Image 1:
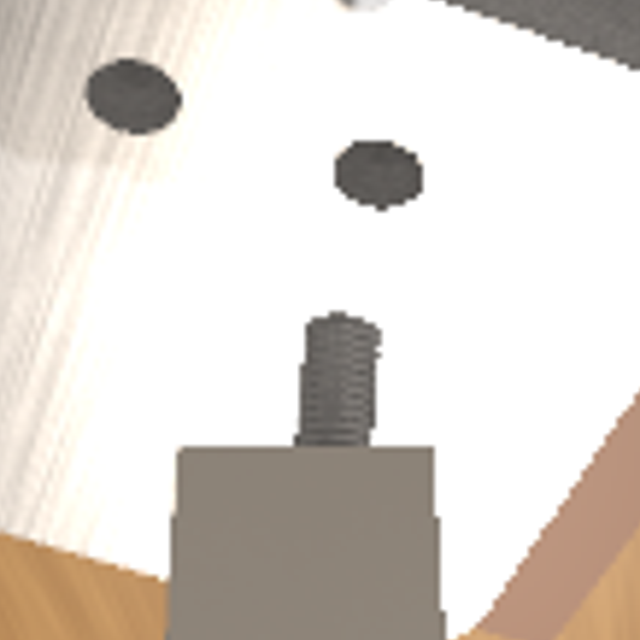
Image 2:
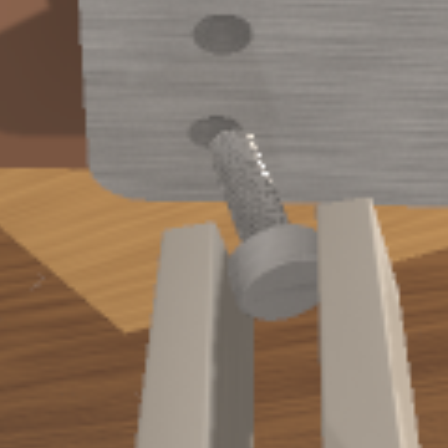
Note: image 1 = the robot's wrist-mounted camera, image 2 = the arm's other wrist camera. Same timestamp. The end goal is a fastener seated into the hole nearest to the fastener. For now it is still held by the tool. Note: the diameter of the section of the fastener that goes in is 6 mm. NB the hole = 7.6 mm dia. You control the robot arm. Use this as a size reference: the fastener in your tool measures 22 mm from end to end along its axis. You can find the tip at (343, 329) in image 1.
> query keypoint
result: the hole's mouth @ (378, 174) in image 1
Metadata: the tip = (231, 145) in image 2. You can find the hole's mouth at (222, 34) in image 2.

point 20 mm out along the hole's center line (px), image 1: (354, 355)
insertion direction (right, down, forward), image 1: [0.09, -0.80, 0.60]
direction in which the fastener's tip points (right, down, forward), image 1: [0.07, -0.93, 0.35]
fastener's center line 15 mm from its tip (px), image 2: (268, 239)
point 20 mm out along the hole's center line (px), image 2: (223, 162)
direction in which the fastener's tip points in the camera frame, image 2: [-0.31, -0.77, 0.55]
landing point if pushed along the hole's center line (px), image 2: (230, 39)
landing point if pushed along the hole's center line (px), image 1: (364, 180)
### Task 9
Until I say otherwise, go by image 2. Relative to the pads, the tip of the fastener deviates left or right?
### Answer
left
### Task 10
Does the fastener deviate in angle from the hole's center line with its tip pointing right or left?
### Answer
left
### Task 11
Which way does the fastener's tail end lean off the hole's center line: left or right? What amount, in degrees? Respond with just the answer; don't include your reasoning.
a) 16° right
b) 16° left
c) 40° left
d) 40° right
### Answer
a
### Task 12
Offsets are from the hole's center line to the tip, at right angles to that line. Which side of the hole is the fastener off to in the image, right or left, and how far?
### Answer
Right, 1.0 mm
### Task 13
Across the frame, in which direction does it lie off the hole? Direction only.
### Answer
right
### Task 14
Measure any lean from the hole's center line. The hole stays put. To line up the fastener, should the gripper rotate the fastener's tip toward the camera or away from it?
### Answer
Rotate the tip 6° toward the camera.
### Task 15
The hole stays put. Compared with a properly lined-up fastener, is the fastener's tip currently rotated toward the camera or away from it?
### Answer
The tip is rotated 6° away from the camera.
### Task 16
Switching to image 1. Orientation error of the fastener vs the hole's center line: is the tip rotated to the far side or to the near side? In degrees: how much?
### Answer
16° to the near side
